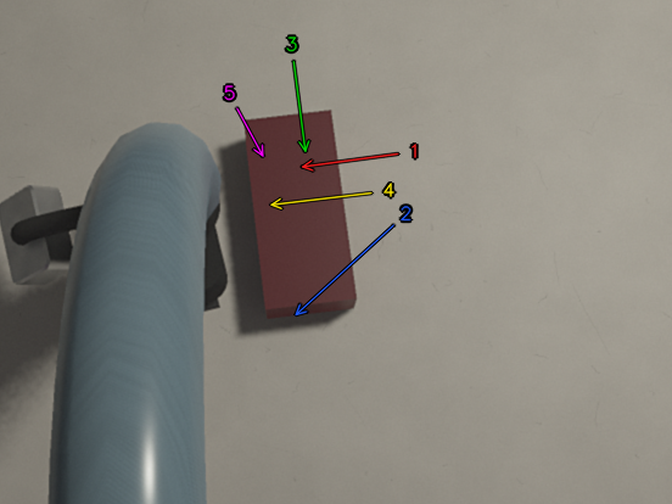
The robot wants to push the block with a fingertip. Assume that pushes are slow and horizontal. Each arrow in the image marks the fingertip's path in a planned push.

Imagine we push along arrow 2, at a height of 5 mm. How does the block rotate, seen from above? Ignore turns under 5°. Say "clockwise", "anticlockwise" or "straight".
clockwise
